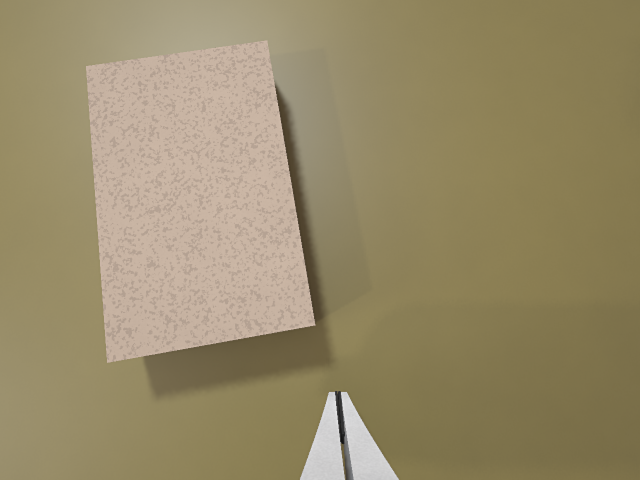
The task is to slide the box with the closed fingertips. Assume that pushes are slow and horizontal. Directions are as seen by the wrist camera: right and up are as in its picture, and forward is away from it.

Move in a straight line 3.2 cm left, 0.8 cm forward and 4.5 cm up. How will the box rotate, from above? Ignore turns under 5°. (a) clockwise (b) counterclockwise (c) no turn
c
